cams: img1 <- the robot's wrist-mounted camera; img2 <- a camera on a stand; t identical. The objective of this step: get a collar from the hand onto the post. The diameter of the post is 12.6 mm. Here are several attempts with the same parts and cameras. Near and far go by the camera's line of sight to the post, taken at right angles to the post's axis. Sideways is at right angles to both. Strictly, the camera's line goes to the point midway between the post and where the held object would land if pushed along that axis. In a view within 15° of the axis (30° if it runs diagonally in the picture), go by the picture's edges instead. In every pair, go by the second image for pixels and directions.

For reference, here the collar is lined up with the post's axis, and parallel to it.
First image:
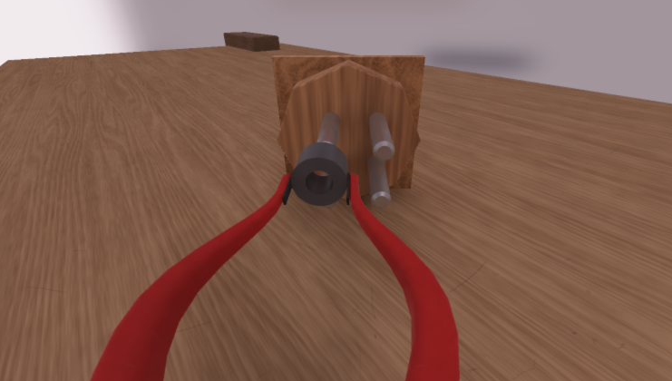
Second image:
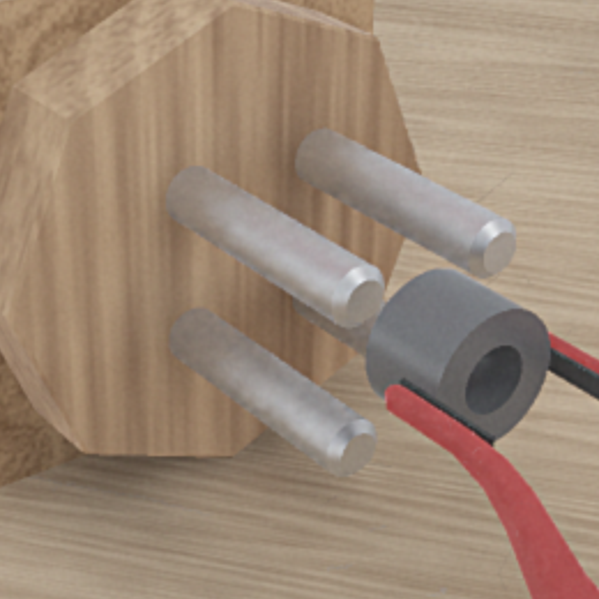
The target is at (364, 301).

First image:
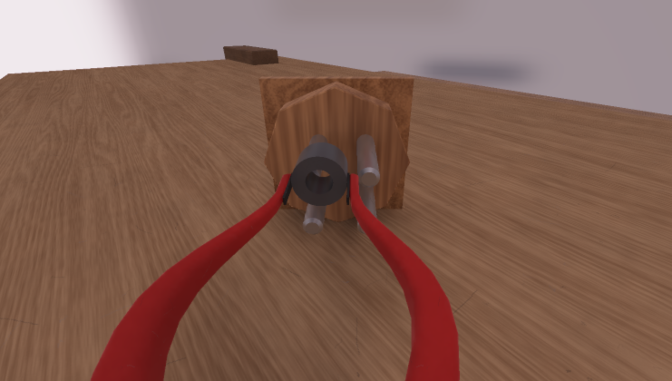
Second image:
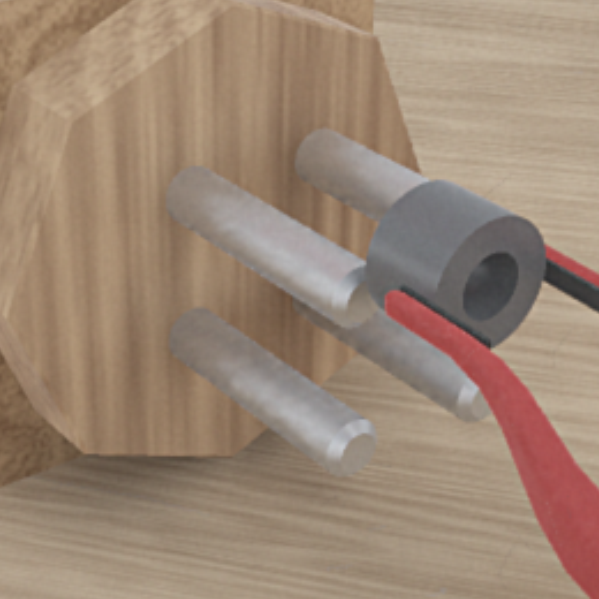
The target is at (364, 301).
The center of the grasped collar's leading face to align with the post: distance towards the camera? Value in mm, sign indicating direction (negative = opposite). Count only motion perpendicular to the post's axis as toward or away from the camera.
0.6

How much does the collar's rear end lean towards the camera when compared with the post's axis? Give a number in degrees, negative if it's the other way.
0.0

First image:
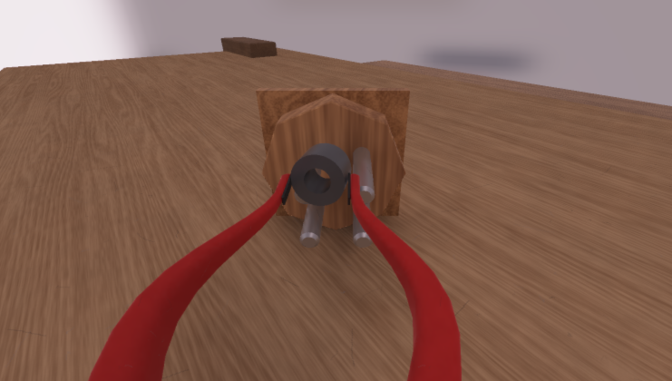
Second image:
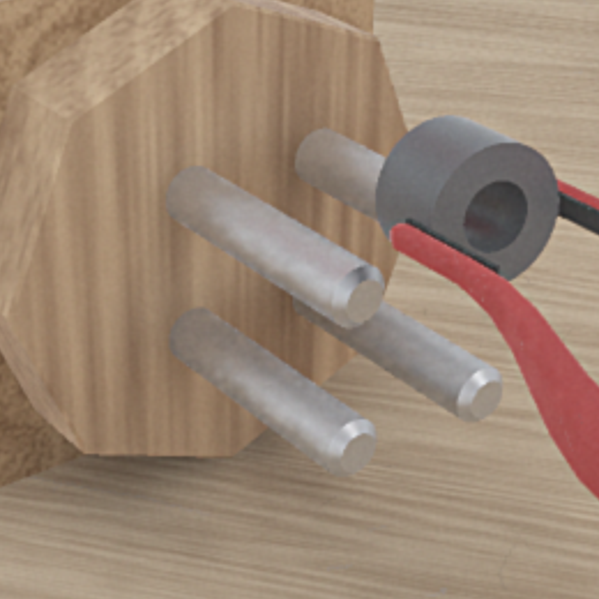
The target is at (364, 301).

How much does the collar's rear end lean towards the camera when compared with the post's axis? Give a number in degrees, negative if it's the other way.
10.6
